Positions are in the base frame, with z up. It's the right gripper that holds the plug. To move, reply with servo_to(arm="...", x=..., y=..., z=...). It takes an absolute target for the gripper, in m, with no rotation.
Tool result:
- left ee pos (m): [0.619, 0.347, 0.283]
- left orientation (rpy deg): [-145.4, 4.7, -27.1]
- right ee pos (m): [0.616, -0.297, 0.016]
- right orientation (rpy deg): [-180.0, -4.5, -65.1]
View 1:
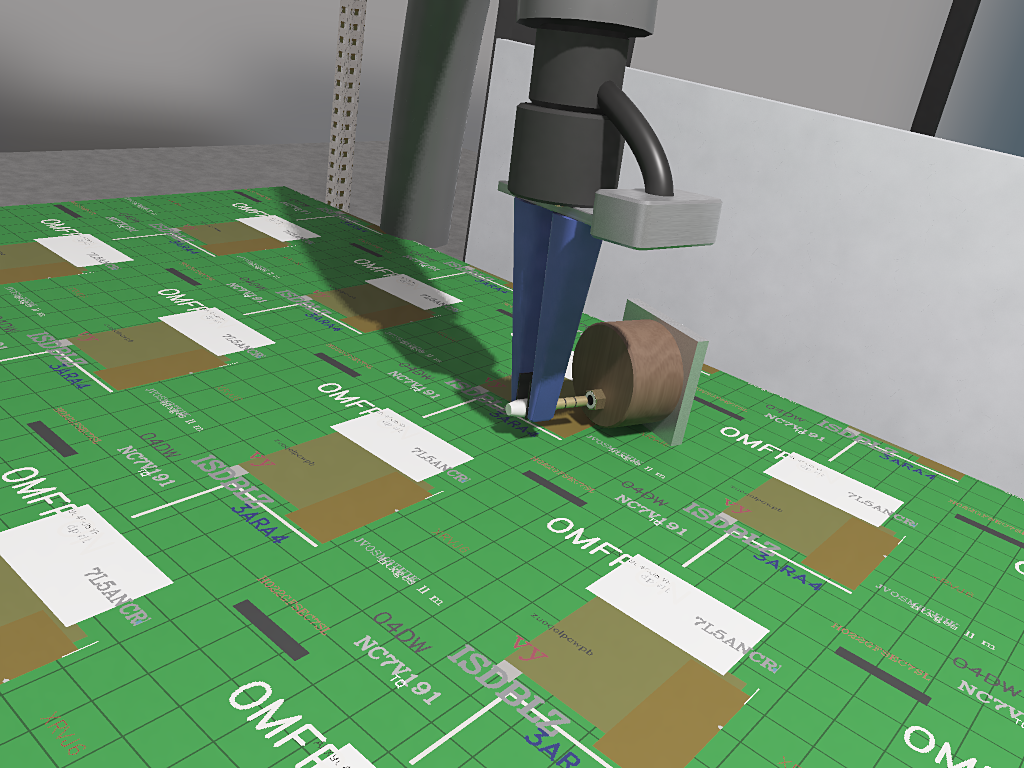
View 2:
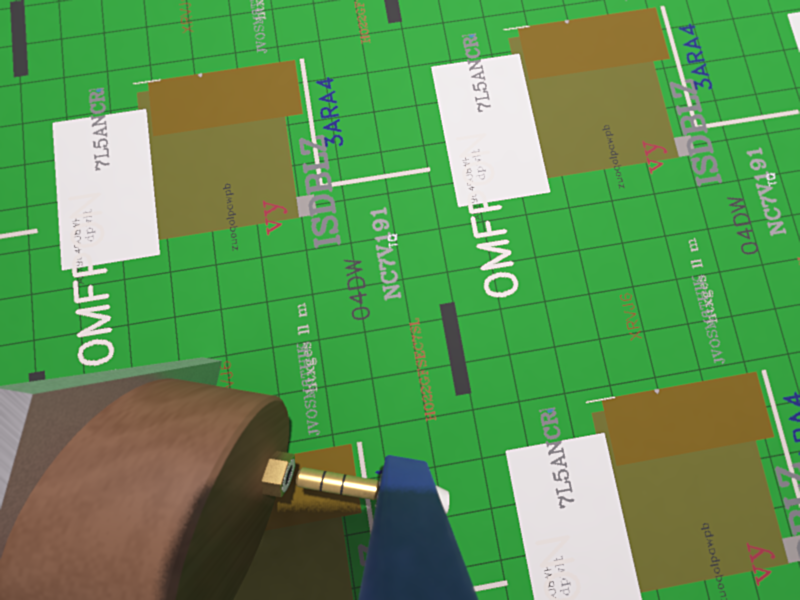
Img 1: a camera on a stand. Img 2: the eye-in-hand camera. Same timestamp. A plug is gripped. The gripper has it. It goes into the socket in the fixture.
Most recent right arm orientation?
[-180.0, -4.5, -65.1]

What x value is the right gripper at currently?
0.616
